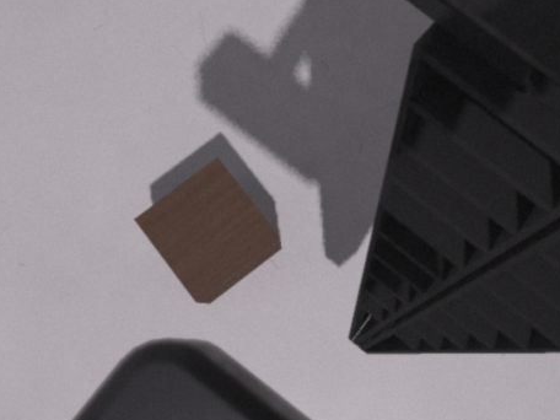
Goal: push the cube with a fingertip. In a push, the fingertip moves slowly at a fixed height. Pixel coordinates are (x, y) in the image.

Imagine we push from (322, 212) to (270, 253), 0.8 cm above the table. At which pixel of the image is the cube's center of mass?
(213, 235)

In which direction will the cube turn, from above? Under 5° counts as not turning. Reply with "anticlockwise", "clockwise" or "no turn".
clockwise
